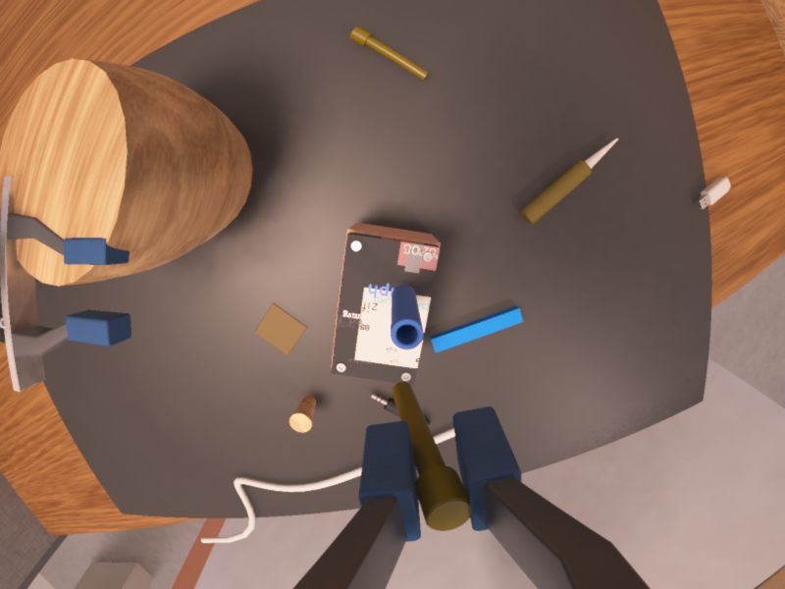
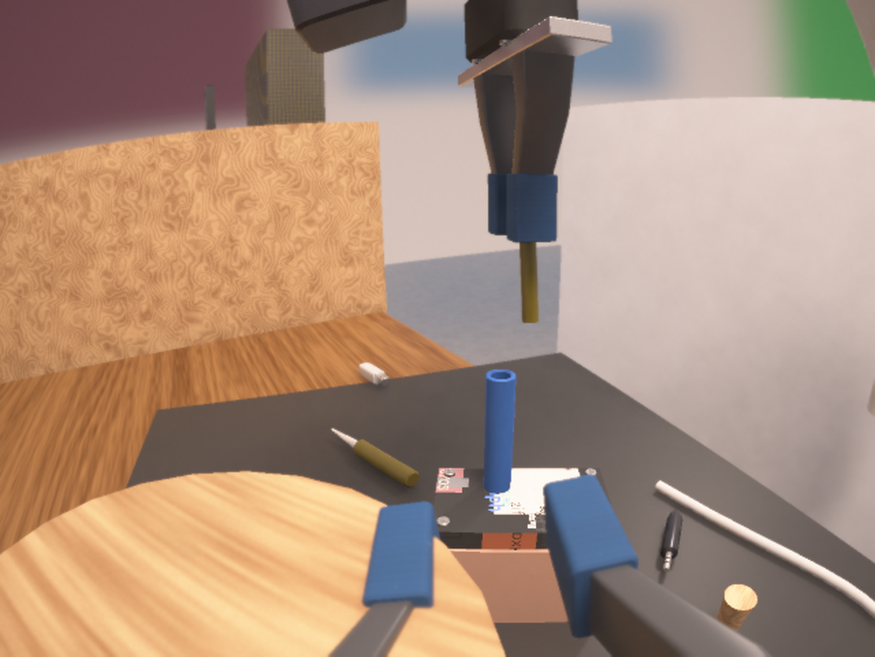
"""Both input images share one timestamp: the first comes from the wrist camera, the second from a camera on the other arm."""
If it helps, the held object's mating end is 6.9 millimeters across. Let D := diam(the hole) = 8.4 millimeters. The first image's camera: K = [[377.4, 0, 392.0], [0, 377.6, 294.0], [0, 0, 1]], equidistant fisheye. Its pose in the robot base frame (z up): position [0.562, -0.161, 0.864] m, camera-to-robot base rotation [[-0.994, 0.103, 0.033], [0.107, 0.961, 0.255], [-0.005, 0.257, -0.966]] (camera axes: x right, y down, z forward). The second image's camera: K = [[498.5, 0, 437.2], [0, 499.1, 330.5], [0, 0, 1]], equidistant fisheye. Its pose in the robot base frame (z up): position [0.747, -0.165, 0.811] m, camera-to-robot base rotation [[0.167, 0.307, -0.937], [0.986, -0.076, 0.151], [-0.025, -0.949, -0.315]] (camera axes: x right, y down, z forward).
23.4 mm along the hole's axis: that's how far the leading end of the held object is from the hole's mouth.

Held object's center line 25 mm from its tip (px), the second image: (528, 259)
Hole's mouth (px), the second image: (500, 374)
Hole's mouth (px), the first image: (407, 334)
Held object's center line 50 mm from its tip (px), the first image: (440, 490)
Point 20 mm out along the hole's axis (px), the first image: (409, 356)
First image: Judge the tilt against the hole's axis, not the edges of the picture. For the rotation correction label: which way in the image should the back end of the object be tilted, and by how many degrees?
Left, 9°
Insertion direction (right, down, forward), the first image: [0.01, -0.26, 0.97]
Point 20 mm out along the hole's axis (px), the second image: (501, 329)
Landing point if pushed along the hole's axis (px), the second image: (528, 375)
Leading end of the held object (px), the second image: (530, 321)
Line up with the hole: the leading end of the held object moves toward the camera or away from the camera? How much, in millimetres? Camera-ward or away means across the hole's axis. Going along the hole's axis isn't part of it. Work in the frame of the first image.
Toward, 11.1 mm
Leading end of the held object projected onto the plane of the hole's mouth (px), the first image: (401, 361)
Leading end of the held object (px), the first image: (402, 390)
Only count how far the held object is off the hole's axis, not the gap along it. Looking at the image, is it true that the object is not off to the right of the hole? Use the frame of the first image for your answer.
Yes
